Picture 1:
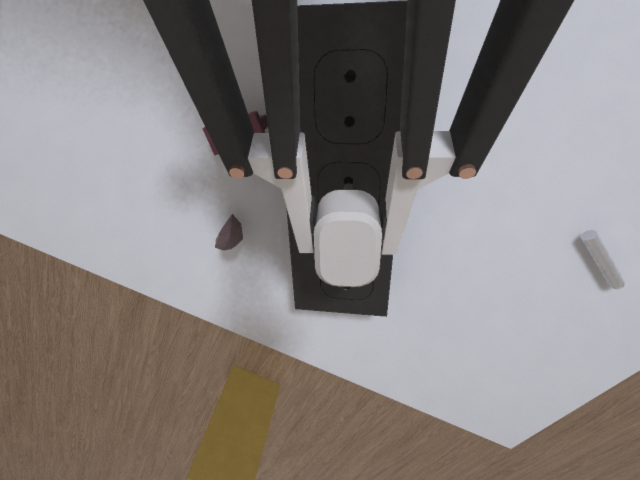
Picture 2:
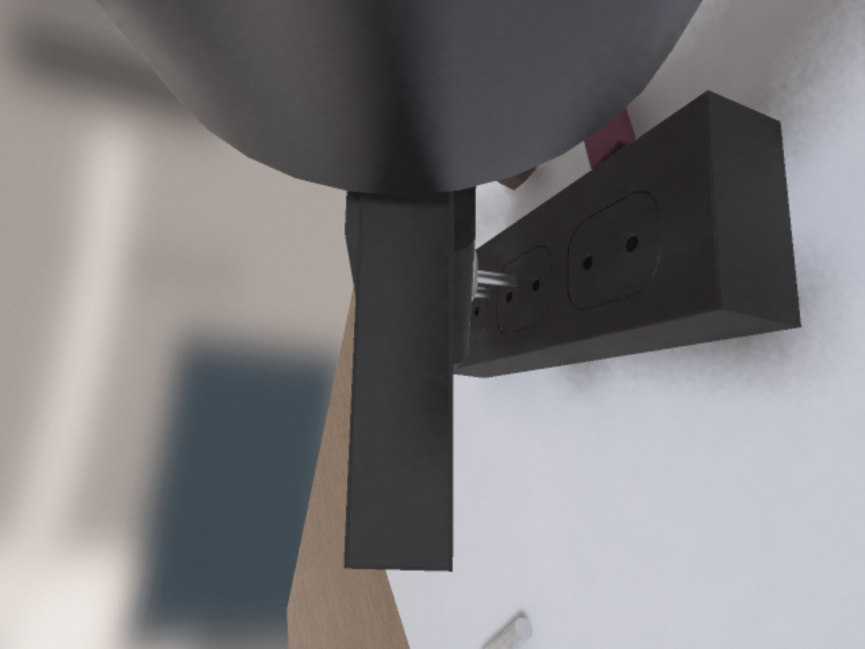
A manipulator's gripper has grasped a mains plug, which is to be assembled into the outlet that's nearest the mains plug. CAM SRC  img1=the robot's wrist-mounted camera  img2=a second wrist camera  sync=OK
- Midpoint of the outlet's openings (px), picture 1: (348, 199)
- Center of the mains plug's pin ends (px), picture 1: (348, 205)
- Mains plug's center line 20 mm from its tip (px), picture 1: (347, 225)
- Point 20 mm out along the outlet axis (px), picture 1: (344, 217)
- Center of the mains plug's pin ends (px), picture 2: (502, 287)
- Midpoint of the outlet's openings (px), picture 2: (521, 291)
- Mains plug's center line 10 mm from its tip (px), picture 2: (479, 284)
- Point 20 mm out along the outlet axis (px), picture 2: (477, 282)
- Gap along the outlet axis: 9.7 mm
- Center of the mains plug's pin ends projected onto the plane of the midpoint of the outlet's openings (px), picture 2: (523, 292)
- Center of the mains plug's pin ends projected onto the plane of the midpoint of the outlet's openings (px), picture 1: (349, 196)
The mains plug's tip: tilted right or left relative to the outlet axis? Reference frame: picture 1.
Left
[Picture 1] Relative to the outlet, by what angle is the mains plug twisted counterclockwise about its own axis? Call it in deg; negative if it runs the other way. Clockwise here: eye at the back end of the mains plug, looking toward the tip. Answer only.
0
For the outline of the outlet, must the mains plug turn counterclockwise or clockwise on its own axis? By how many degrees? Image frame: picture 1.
0°
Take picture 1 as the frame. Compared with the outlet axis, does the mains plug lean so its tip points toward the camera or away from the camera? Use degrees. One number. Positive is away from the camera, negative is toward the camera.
1
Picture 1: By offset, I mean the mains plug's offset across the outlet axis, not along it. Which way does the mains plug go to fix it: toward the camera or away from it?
Away from the camera, 1.5 mm.
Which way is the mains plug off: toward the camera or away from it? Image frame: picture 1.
Toward the camera, 1.5 mm.
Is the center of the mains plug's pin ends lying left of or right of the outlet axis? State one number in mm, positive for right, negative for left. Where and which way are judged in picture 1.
0.5
